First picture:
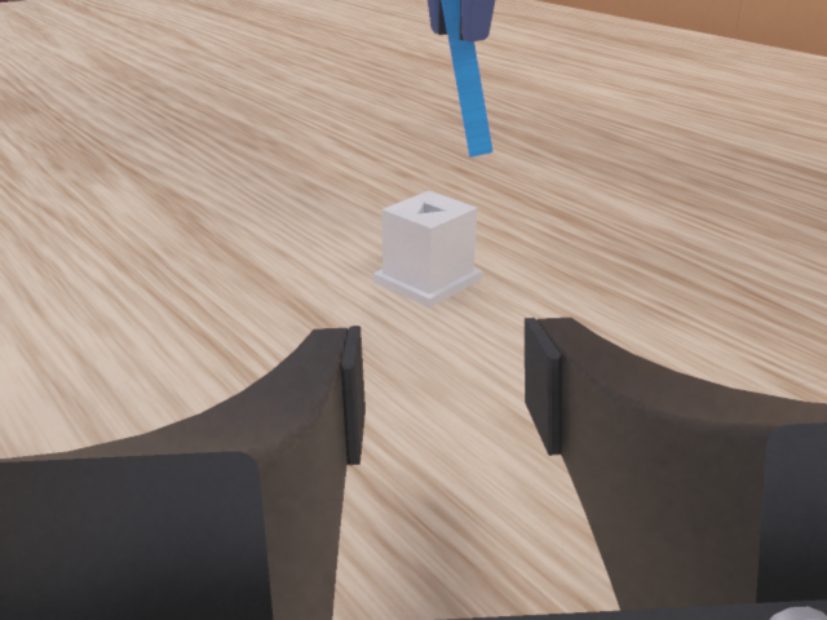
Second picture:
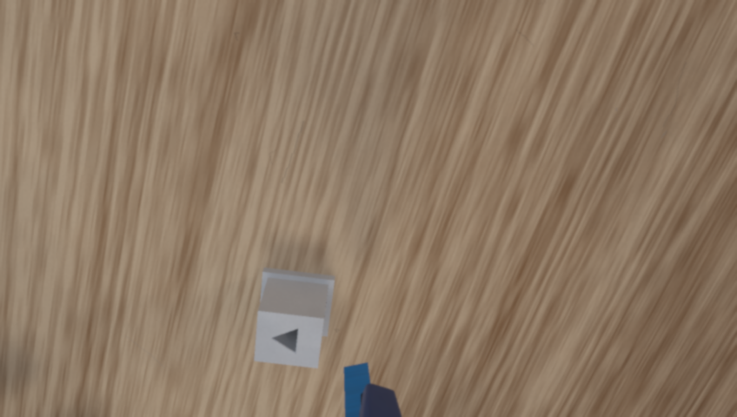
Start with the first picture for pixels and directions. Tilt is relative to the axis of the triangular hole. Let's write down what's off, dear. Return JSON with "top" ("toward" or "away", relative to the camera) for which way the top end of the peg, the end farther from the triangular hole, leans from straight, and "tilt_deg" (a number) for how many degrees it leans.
{"top": "away", "tilt_deg": 12}

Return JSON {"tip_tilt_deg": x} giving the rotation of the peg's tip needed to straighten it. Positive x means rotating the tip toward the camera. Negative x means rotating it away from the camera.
{"tip_tilt_deg": -12}

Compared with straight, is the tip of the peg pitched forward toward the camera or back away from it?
The tip is pitched forward toward the camera.

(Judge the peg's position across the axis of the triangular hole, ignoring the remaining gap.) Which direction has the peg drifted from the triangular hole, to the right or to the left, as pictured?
It has drifted to the right.

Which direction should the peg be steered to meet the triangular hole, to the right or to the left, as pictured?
It should be steered to the left.

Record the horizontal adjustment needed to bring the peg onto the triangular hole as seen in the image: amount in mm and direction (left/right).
15.1 mm left

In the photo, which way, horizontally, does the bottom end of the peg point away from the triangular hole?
Right

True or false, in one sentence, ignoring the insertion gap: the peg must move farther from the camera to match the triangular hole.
False, it must not move farther from the camera.

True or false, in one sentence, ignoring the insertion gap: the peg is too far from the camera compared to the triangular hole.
True, it is too far from the camera.
